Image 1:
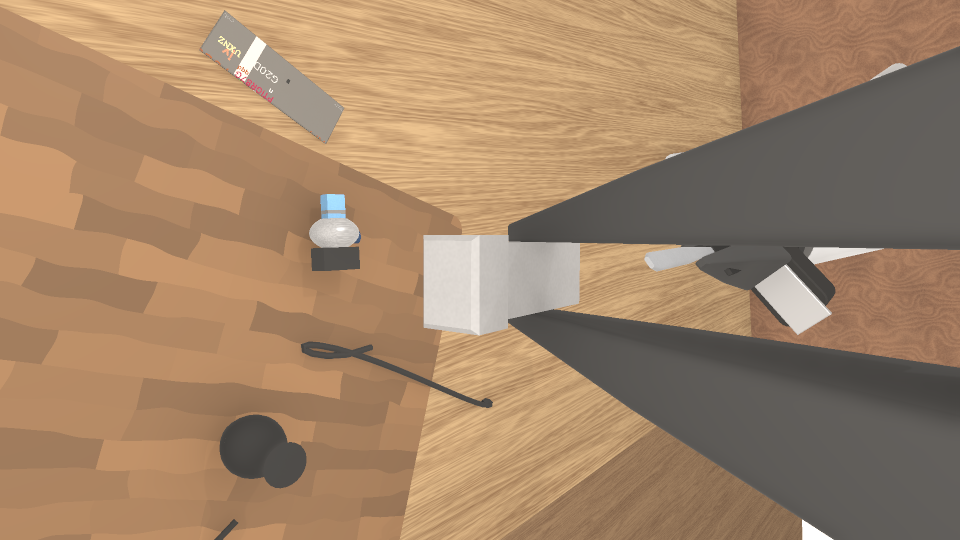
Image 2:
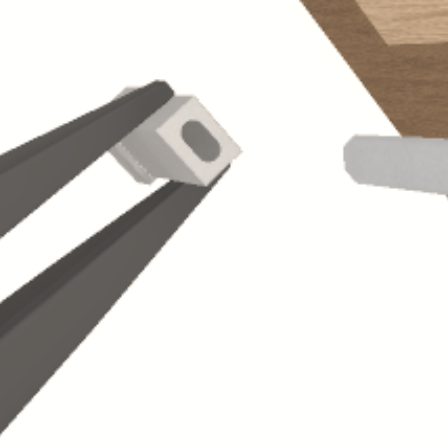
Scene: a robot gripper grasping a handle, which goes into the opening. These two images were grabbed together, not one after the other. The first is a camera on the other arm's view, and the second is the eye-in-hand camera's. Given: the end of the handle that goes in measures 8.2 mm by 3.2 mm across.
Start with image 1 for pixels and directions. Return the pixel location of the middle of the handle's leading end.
[649, 262]
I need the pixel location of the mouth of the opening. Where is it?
[561, 271]
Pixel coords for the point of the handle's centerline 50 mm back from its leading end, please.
[690, 254]
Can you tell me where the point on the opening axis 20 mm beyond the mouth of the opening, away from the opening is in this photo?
[592, 268]
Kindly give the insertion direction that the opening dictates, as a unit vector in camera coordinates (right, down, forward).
[-0.59, 0.05, -0.80]
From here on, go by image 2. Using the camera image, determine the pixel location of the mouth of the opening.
[201, 141]
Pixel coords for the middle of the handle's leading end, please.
[348, 158]
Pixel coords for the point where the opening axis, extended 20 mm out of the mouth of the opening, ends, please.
[237, 144]
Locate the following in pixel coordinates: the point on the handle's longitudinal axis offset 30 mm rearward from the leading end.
[437, 166]
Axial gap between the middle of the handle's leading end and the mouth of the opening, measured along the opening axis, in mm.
69 mm
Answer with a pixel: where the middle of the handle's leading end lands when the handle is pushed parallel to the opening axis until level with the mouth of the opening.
[198, 143]
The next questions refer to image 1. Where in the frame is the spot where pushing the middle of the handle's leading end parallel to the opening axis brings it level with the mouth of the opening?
[563, 271]
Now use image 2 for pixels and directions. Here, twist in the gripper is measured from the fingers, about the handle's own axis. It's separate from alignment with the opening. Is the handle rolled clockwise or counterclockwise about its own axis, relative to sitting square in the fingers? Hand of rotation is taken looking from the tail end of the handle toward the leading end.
Counterclockwise
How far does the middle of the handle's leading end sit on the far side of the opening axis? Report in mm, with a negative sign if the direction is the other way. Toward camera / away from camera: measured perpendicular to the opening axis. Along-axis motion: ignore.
-1
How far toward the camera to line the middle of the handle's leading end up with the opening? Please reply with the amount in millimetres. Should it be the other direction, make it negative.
-1
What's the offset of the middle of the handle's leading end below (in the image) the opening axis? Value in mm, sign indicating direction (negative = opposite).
1
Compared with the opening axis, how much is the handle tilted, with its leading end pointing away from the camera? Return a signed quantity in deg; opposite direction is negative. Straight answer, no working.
3
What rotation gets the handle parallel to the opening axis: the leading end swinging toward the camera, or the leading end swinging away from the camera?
Toward
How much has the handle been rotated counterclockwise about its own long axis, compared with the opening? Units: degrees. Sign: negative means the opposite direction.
-37
